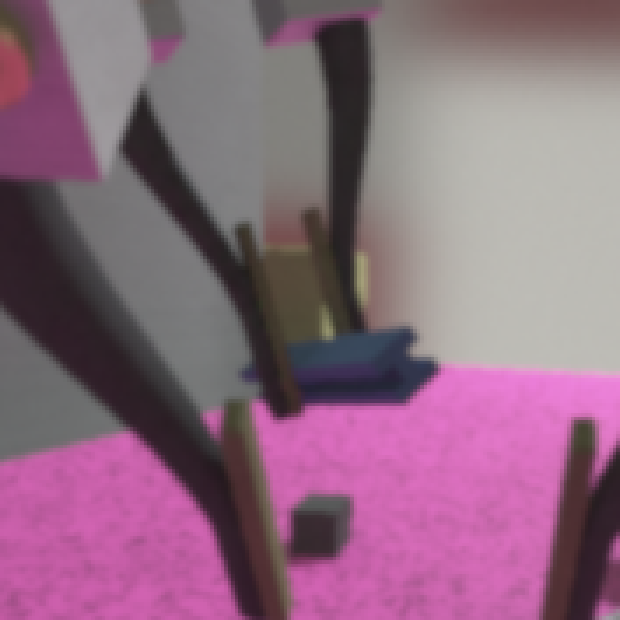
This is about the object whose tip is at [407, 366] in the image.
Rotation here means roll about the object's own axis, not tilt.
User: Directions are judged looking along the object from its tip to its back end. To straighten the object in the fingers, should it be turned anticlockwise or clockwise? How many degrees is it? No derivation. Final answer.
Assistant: 25° clockwise
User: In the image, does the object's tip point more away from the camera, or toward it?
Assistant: Toward
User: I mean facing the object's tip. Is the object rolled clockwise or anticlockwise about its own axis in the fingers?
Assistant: Anticlockwise
